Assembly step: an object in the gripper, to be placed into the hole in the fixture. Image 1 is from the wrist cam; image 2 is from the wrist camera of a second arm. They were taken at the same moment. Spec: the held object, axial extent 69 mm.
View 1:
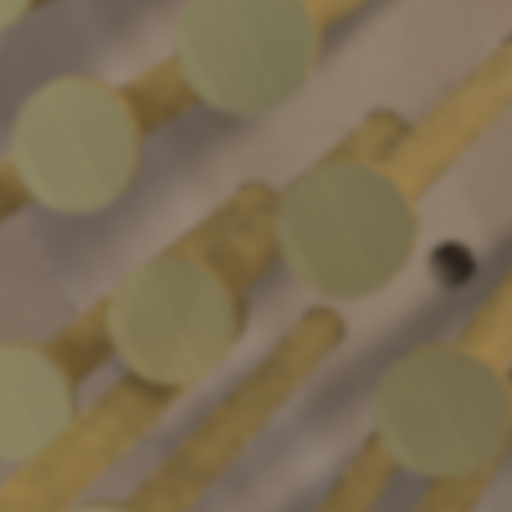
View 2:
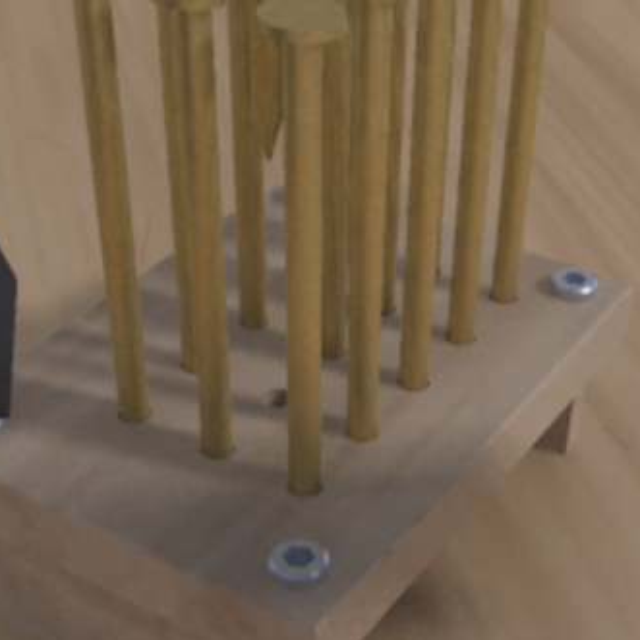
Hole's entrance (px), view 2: x=277, y=398
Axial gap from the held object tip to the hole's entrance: 22.1 mm
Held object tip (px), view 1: x=244, y=299
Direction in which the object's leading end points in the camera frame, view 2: [-0.05, 0.75, 0.66]
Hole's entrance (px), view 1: x=451, y=264
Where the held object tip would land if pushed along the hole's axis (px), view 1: x=337, y=213
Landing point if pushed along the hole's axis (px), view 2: x=273, y=349
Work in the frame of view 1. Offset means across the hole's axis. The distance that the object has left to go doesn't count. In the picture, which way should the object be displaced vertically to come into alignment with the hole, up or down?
Down
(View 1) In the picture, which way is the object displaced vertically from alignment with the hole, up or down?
Up
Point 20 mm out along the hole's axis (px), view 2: x=273, y=223
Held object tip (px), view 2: x=268, y=159
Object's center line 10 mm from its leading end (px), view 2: x=266, y=59
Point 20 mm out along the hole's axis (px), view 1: x=380, y=349
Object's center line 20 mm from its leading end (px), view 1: x=136, y=400
